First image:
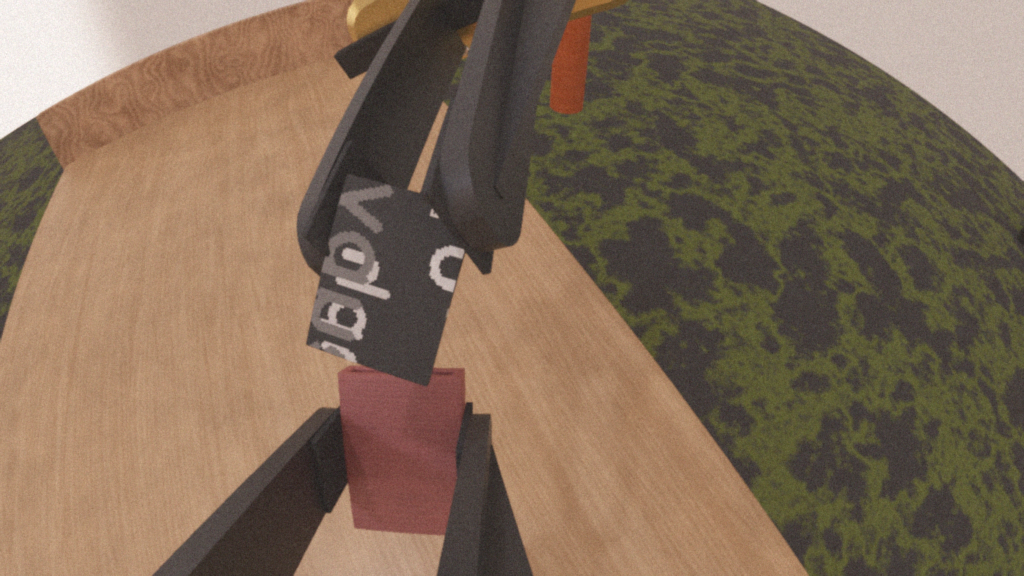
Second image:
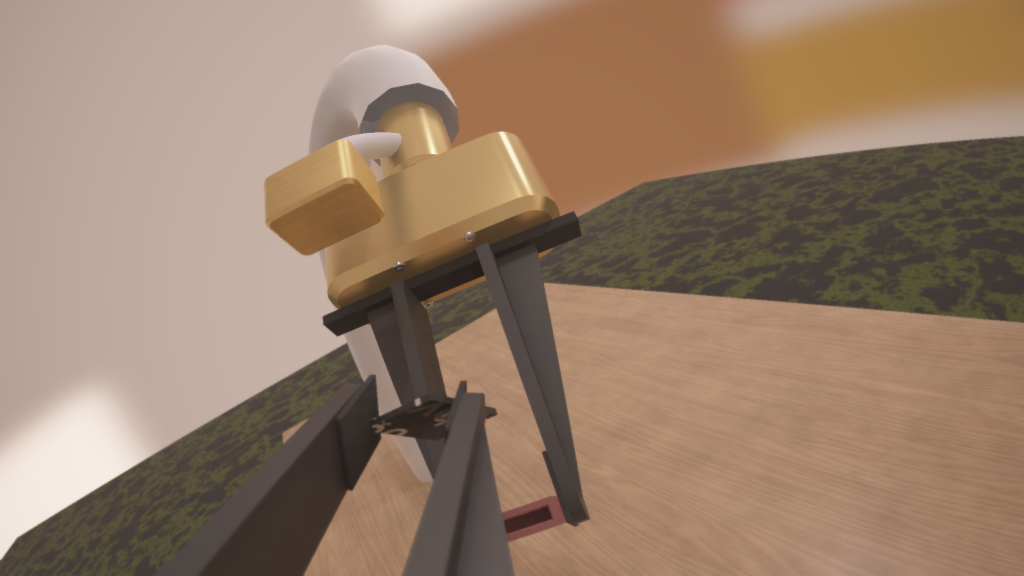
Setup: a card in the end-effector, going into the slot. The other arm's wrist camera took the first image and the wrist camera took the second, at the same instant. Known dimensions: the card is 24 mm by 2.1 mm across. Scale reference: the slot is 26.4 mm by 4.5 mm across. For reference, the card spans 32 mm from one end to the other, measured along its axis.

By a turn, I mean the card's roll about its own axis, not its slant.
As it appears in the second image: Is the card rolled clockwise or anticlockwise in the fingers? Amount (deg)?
20.9° anticlockwise
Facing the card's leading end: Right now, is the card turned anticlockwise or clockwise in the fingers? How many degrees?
20.9° clockwise
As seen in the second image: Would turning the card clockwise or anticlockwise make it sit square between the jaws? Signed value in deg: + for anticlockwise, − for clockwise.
-20.9
